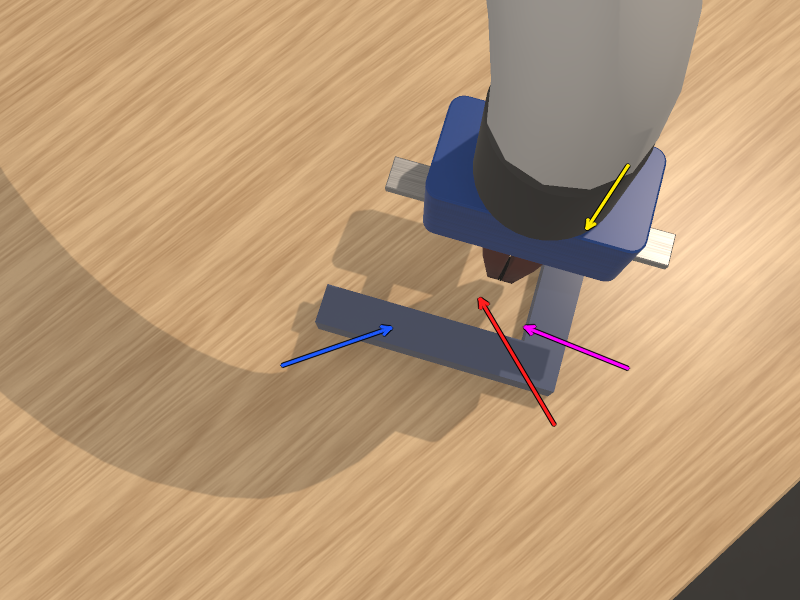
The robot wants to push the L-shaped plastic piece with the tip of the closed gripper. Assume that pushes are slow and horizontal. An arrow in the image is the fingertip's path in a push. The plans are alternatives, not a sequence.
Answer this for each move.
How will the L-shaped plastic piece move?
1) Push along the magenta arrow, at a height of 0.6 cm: It slides along with almost no turn.
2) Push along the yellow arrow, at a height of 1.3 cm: It slides along with almost no turn.
